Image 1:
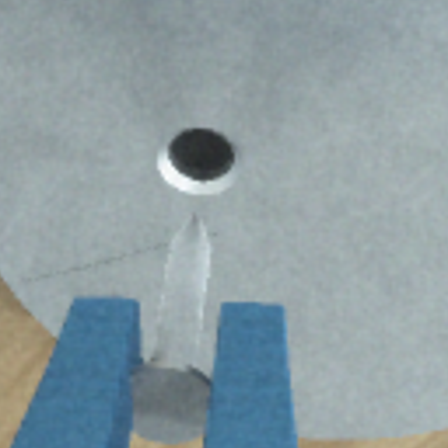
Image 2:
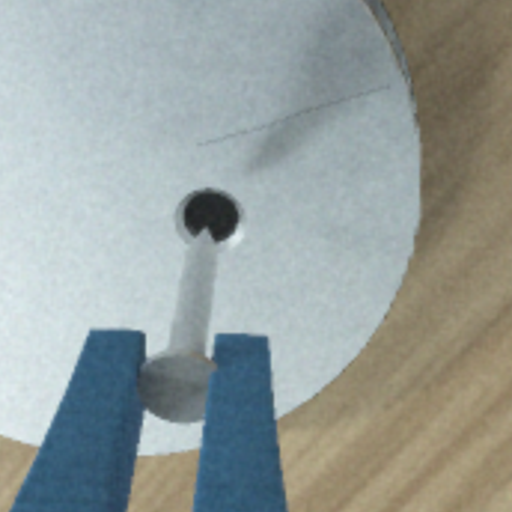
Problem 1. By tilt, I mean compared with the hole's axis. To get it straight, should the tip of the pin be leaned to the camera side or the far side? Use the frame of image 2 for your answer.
Lean it 6° to the far side.
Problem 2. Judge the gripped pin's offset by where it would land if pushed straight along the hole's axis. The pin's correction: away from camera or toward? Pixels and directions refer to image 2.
Away from the camera.
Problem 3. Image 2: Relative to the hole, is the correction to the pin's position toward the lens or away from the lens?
Away from the lens
